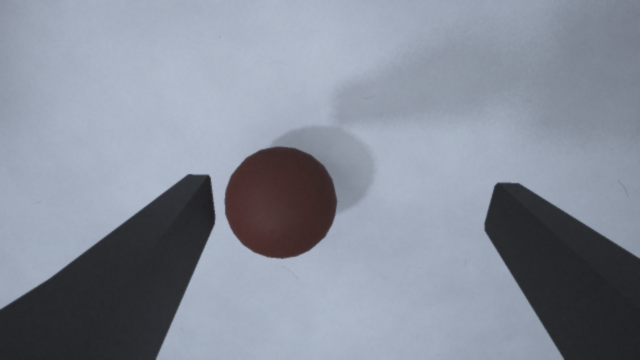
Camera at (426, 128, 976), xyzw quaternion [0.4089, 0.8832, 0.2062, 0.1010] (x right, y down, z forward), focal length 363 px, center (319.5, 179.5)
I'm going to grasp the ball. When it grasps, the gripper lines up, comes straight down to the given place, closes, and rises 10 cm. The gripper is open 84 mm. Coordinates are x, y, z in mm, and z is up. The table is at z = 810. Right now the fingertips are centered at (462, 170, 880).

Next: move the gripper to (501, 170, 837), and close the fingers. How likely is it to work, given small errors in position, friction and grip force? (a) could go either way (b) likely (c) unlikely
b

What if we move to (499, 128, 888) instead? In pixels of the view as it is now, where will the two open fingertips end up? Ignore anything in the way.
(13, 213) and (306, 221)

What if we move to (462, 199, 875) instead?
(291, 240) and (538, 246)

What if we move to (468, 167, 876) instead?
(199, 198) and (463, 205)

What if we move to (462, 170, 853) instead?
(234, 163) and (460, 169)

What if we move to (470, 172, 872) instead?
(213, 206) and (466, 212)

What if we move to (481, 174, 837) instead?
(225, 183) and (420, 188)

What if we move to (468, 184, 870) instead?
(247, 219) and (490, 225)
